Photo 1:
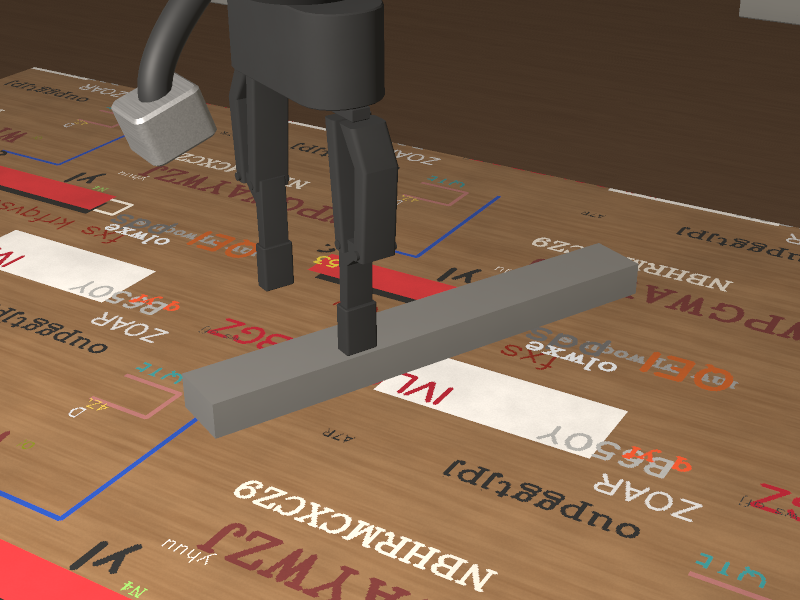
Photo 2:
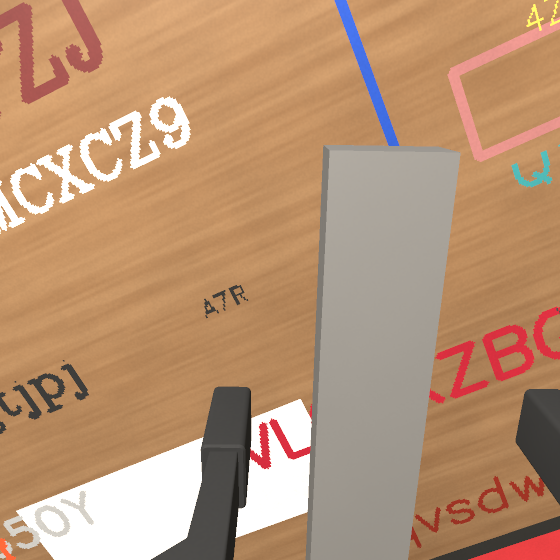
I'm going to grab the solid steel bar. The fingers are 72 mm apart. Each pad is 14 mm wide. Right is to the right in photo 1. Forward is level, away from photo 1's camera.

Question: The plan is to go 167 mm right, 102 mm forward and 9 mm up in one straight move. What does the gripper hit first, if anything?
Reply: Nothing
